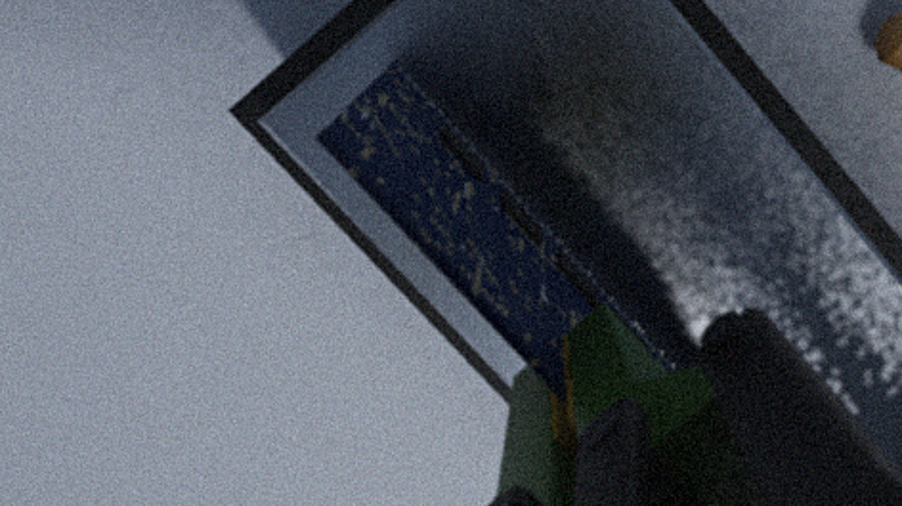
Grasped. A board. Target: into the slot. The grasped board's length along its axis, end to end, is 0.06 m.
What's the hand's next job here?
It's lined up and straight, so slide it straight in.
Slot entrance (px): (577, 266)
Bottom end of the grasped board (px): (576, 266)
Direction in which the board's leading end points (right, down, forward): [-0.04, -0.17, 0.98]
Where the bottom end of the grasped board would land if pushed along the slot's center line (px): (576, 265)
